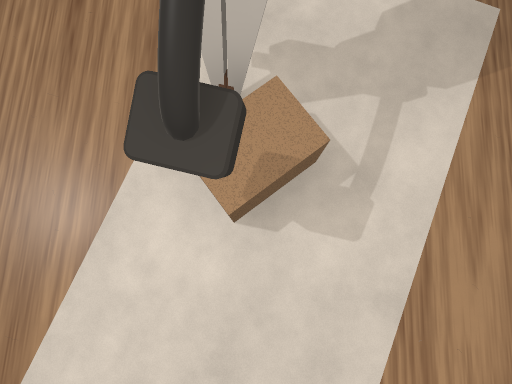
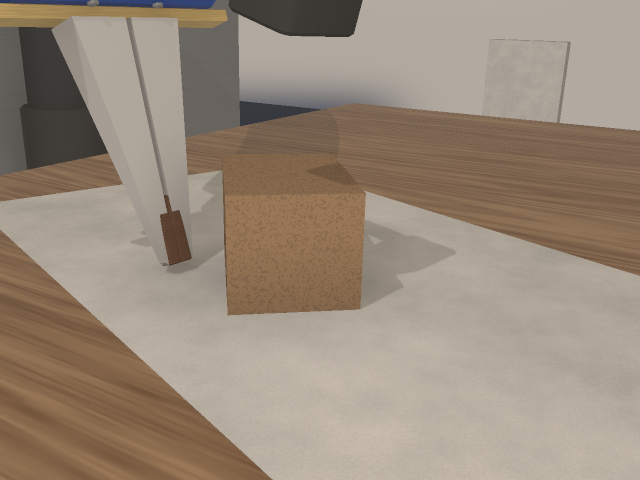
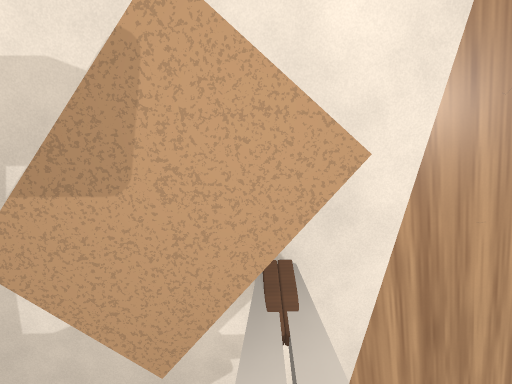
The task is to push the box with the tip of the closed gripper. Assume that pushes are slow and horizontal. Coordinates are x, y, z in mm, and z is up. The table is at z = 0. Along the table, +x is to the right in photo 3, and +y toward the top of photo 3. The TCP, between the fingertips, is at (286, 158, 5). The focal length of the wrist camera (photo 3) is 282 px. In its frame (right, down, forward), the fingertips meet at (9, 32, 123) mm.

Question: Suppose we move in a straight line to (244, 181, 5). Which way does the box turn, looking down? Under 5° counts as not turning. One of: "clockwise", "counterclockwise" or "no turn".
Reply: clockwise

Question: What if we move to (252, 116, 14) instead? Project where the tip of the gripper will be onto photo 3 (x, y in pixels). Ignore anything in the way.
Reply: (201, 360)
